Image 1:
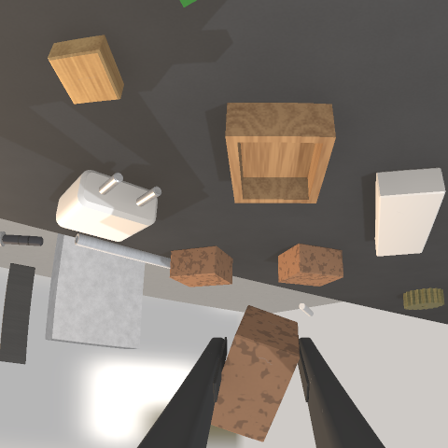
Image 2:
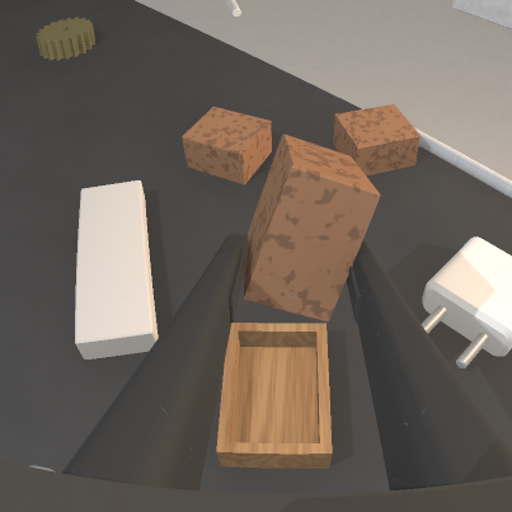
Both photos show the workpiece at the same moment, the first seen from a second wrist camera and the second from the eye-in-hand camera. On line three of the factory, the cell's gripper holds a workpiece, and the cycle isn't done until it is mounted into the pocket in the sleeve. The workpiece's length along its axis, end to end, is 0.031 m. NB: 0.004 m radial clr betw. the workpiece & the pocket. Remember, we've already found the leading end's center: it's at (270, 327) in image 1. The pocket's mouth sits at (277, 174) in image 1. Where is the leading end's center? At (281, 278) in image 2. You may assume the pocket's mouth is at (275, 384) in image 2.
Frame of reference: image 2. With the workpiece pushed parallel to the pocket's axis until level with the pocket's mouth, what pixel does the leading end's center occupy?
(285, 384)
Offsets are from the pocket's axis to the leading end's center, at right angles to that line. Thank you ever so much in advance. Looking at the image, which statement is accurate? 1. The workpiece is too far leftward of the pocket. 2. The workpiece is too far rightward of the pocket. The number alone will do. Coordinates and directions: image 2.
2
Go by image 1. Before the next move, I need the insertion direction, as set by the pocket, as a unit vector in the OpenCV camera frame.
[0.00, -0.96, 0.28]
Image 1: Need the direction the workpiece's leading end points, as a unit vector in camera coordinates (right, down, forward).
[0.33, -0.93, -0.16]
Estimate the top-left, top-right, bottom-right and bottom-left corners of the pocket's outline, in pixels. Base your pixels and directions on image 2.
(237, 330), (316, 331), (320, 443), (228, 442)
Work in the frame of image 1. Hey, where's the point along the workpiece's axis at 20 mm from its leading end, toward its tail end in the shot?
(250, 380)
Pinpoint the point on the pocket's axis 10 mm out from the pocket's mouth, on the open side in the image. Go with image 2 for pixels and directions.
(274, 369)
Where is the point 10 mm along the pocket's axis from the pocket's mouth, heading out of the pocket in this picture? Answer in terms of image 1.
(278, 199)
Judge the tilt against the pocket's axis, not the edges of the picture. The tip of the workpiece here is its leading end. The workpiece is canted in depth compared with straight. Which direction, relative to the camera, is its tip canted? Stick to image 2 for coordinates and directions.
Toward the camera
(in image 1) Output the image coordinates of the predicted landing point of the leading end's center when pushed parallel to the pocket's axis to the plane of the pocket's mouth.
(269, 174)
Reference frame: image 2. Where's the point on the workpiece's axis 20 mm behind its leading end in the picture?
(309, 204)
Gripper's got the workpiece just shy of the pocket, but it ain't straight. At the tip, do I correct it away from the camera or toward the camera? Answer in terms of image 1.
Away
